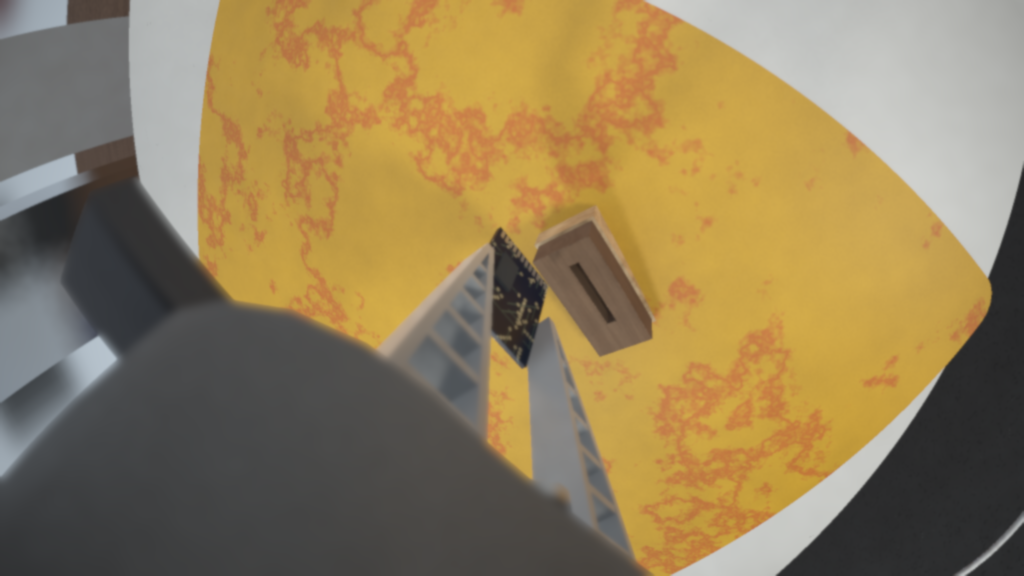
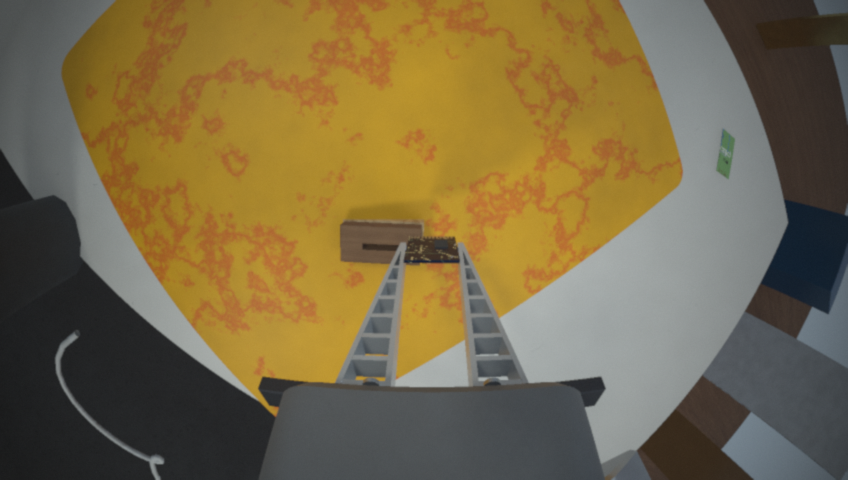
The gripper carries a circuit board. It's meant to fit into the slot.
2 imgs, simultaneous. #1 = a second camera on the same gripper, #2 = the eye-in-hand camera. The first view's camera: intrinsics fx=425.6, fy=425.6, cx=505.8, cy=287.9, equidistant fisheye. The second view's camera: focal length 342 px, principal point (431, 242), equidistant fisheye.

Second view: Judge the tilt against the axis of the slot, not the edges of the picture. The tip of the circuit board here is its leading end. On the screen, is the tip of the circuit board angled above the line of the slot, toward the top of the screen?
Yes

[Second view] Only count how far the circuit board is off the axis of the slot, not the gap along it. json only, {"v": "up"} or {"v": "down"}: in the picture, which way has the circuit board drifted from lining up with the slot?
{"v": "up"}

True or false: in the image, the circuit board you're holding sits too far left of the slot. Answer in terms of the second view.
False

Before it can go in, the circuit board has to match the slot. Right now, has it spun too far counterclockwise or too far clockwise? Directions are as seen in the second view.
counterclockwise

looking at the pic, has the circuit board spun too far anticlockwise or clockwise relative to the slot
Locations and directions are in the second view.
anticlockwise
